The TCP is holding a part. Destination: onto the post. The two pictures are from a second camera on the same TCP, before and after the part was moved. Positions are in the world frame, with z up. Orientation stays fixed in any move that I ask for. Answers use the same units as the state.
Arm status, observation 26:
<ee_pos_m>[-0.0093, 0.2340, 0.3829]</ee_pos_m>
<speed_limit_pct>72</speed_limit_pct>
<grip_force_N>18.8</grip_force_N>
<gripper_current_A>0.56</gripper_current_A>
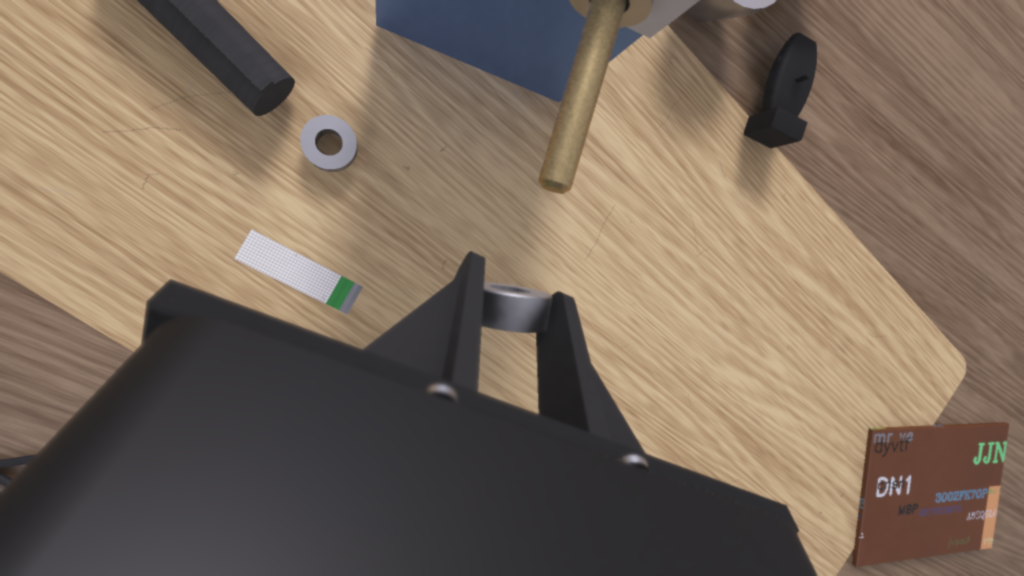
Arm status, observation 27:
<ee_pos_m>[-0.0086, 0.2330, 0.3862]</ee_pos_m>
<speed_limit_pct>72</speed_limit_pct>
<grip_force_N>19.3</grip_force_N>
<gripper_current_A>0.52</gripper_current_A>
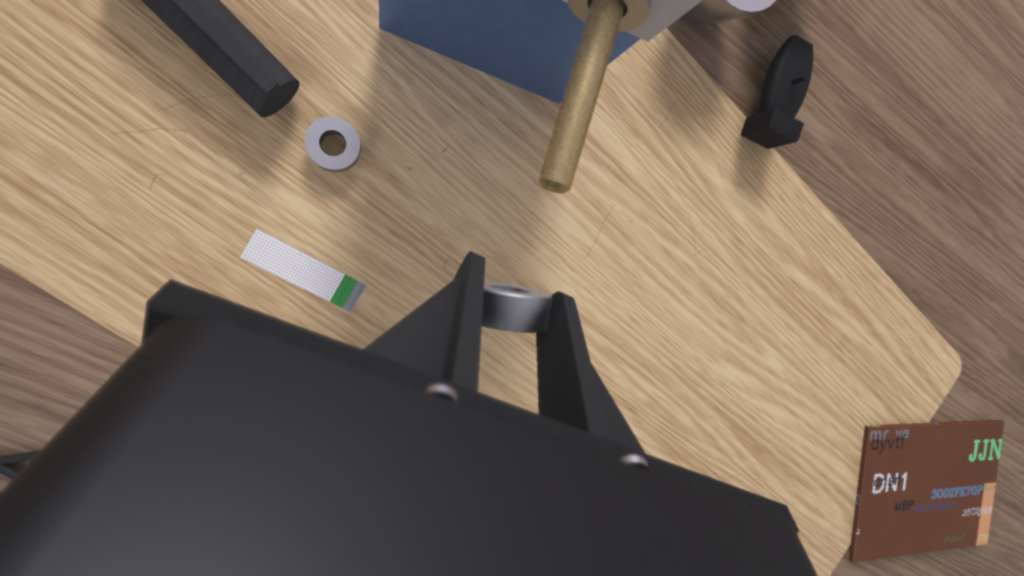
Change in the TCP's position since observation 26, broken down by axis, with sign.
[0.0007, -0.0010, 0.0033]

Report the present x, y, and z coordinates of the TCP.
[-0.0086, 0.2330, 0.3862]

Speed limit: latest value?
72%
